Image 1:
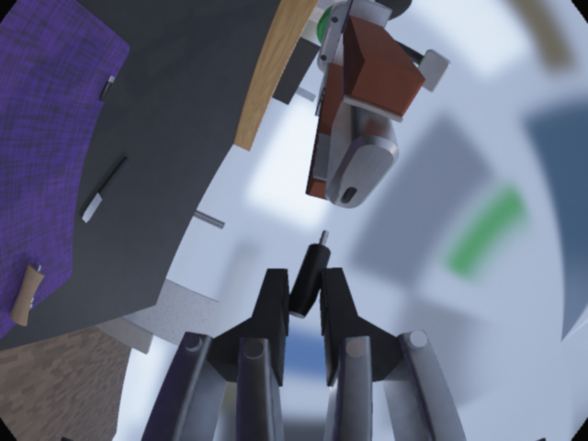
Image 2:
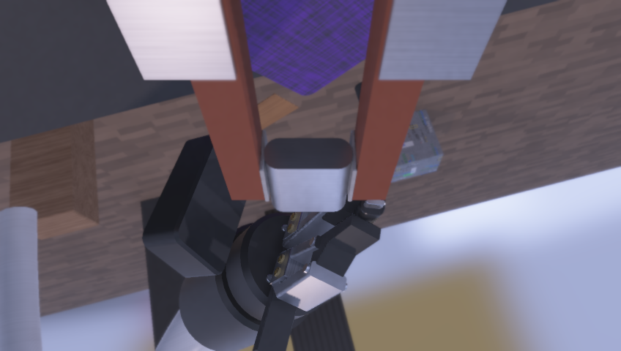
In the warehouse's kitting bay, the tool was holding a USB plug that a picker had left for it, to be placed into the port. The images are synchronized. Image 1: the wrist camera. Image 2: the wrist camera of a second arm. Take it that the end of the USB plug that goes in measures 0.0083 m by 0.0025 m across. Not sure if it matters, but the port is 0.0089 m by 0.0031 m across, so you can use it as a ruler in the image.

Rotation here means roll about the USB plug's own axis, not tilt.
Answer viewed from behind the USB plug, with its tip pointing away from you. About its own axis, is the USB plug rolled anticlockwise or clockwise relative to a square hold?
clockwise
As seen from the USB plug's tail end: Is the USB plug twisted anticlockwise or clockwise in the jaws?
clockwise
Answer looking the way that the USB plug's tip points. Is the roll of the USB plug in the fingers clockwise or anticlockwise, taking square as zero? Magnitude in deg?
9° clockwise
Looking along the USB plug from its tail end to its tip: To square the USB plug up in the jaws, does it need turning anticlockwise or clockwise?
anticlockwise
